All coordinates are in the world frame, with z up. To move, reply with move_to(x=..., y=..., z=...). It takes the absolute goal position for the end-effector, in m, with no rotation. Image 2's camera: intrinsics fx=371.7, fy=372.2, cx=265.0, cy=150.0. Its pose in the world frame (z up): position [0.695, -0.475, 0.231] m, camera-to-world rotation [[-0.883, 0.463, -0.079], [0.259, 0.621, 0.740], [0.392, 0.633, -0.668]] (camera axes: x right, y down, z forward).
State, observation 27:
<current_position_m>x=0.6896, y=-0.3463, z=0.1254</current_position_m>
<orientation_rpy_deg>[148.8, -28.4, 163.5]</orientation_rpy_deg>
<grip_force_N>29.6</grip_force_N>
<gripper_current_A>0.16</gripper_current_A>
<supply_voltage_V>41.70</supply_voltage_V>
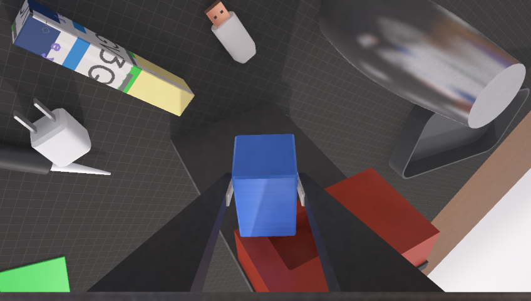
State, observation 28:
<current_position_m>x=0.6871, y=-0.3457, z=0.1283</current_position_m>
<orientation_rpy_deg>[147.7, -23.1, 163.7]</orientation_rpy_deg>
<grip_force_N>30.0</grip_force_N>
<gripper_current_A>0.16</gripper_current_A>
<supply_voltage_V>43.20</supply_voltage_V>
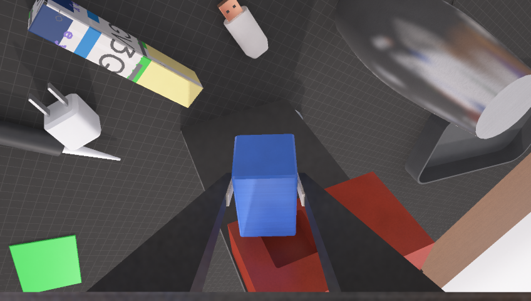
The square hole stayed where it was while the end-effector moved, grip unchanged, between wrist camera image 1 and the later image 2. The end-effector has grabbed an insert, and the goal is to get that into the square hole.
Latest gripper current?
0.16 A
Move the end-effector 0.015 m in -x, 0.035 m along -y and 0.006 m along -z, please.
move_to(x=0.6721, y=-0.3807, z=0.1223)
